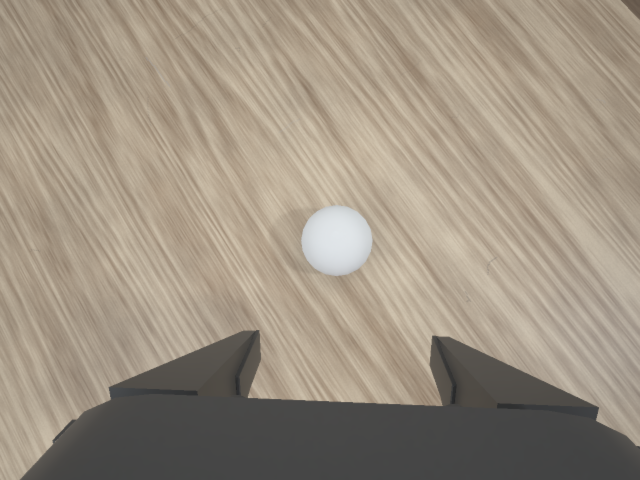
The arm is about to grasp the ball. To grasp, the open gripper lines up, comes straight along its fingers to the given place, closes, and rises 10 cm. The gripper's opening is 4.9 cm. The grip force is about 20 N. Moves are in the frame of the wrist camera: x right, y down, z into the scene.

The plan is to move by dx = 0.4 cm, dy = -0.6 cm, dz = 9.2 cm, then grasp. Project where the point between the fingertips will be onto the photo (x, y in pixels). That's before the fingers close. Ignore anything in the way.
[340, 287]

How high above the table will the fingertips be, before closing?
0.7 cm

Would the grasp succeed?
No

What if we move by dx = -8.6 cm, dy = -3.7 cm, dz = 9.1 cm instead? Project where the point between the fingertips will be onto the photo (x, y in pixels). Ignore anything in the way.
[169, 227]
